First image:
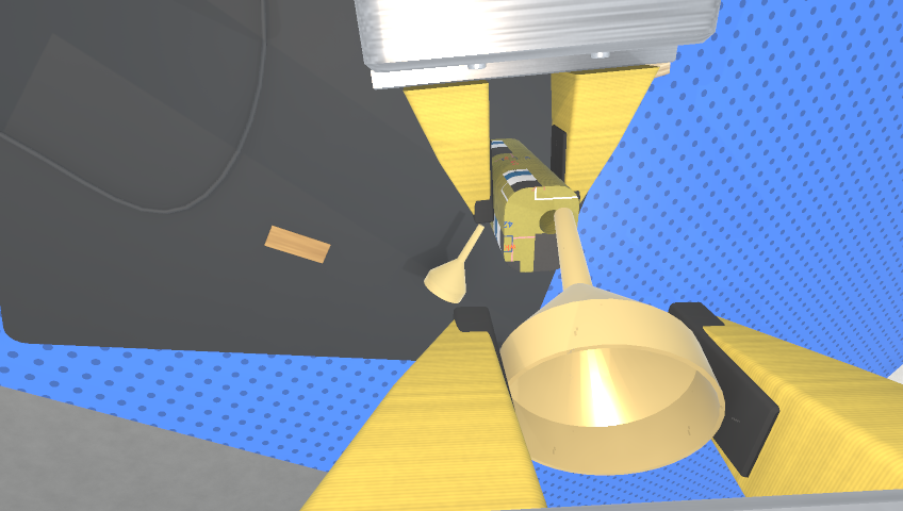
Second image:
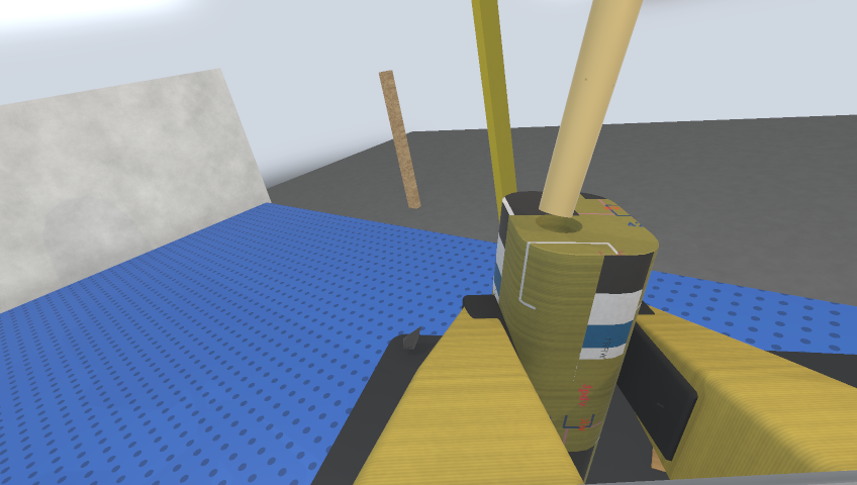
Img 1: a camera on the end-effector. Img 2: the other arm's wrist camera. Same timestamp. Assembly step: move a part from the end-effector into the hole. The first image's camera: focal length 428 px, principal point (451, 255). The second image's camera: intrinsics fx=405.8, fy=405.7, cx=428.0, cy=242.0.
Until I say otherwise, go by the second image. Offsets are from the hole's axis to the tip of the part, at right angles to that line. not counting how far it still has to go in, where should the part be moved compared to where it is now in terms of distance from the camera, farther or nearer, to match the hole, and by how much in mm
farther, 4.0 mm

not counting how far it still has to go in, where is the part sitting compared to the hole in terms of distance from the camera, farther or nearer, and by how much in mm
nearer, 4.0 mm

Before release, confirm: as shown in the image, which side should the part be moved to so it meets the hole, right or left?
Right

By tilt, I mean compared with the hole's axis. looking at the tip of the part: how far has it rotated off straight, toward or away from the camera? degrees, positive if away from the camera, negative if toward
-13°

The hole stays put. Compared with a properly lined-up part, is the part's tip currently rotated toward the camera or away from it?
The tip is rotated 13° toward the camera.

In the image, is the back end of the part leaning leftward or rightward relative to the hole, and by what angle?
Rightward, 6°
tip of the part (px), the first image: (563, 215)
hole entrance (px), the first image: (552, 222)
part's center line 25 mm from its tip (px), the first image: (573, 265)
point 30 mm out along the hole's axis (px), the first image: (585, 266)
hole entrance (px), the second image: (558, 223)
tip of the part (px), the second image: (555, 212)
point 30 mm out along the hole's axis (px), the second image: (592, 34)
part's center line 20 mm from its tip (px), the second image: (591, 87)
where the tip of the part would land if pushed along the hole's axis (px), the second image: (551, 231)
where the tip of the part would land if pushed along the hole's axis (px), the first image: (559, 211)

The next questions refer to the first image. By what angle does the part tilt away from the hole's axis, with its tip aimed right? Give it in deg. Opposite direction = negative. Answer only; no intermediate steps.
10

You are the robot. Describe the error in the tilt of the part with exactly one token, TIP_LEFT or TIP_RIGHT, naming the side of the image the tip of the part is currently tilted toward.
TIP_RIGHT
